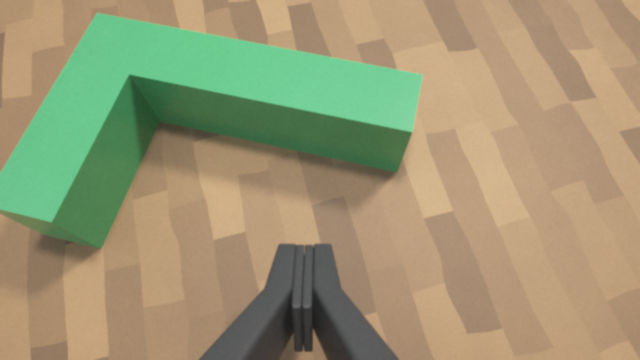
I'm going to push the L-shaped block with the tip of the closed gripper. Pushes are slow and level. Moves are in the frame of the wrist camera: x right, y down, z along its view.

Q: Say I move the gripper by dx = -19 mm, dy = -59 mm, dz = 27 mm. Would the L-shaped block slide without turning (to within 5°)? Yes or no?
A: No

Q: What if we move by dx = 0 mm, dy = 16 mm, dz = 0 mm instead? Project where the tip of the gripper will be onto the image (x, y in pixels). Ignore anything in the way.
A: [305, 325]

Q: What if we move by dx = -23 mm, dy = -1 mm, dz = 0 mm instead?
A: [220, 262]

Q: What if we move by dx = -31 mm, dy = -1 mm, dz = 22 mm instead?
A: [211, 249]

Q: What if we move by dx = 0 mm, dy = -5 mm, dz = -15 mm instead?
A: [303, 259]

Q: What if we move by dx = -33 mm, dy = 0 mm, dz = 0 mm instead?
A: [186, 266]

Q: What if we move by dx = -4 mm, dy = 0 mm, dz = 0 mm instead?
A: [289, 266]
